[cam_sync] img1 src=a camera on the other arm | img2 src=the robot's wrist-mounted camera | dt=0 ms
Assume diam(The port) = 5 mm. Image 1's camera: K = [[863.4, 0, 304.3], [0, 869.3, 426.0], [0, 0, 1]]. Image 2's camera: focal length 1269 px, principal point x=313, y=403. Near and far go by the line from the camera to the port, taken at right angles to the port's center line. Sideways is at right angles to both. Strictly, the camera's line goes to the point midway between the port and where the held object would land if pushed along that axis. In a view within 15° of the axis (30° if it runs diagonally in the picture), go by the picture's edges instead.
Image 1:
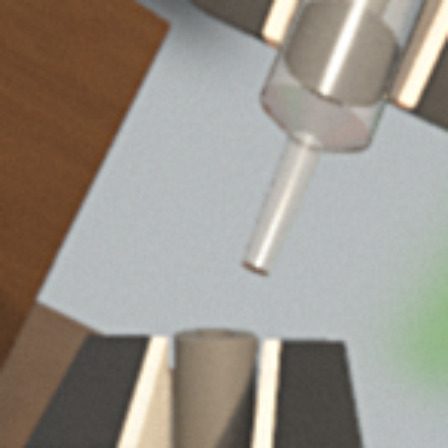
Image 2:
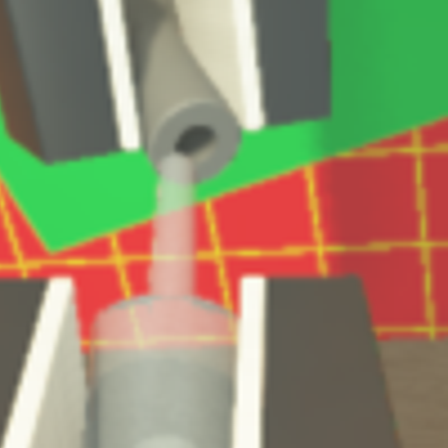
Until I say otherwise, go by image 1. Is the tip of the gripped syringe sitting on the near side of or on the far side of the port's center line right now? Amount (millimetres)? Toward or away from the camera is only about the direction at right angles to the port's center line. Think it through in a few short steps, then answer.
Image 1: leading end at x=254, y=269, port at x=215, y=333
Image 2: leading end at x=177, y=166, port at x=196, y=144
Let g be the gap along the axis, d the offset away from image 1's camera, and s the offset to the right in image 1
s ≈ 4.9 mm
In image 1 it looks 8.0 mm out along the axis: 0.99 g + 0.14 d = 8.0
In image 2 it looks 0.8 mm out along the axis: 0.6 g + 0.73 d - 0.32 s = 0.8
Solving: g = 8.6 mm, d = -3.8 mm
=> Near side, 3.8 mm
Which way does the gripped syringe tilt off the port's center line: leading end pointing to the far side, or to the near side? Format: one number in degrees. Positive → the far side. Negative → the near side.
-18
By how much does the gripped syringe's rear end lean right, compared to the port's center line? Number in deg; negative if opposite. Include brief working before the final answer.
Leading end at x=254, y=269
30 mm back along its center line: x=342, y=54
If it were straight, that would be at x=257, y=4
The difference has a component of 90.1 px right
At about 8.19 px/mm, that's 90.1 / 8.19 = 11.0 mm
Its rear end leans asin(11.0 / 30) = 22° that way, so its leading end points left
=> 22
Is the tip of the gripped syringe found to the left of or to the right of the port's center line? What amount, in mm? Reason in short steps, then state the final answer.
Leading end at x=254, y=269, port at x=215, y=333
Gap along the axis ≈ 8.6 mm
Pushed straight in, it lands at x=254, y=338
Its miss has a component of 38.3 px right
Scale that way ≈ 7.81 px/mm
Offset = 38.3 / 7.81 = 4.9 mm
=> Right, 4.9 mm
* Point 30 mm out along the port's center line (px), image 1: x=216, y=87
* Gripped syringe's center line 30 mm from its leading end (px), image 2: x=166, y=423
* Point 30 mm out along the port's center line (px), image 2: x=301, y=305
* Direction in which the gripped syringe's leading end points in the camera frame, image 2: [-0.02, -0.89, 0.46]
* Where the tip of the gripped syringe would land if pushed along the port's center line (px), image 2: x=151, y=124
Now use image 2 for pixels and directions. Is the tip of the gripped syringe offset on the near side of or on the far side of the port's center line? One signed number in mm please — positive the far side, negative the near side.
-5.5
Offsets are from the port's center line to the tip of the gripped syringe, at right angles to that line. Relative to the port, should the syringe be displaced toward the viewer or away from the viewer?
Away from the viewer
